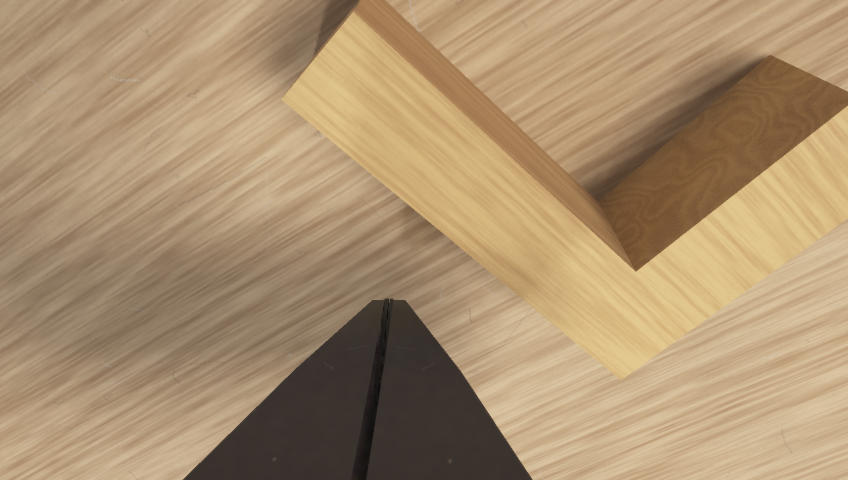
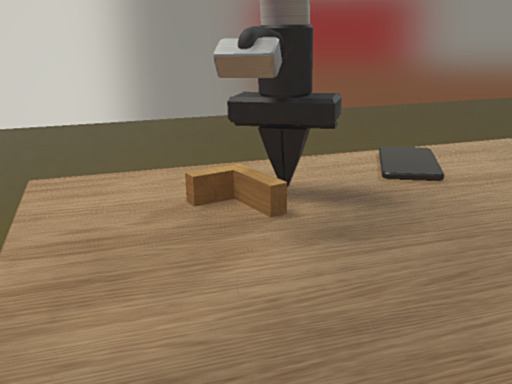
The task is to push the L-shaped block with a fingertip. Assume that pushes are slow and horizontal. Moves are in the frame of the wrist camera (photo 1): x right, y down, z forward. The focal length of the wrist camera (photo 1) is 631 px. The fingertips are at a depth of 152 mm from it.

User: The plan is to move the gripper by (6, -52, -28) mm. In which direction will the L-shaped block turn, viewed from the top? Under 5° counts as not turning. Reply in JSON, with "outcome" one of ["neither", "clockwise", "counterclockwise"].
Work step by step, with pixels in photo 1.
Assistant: The push goes from (389, 310) to (412, 63).
In photo 1, it goes mostly up.
The center of mass is at (579, 188). Projected to the push's height, it's at (573, 176).
The push's line passes left of the center of mass.
Pushing up, left of the center of mass, turns it clockwise.
Answer: {"outcome": "clockwise"}
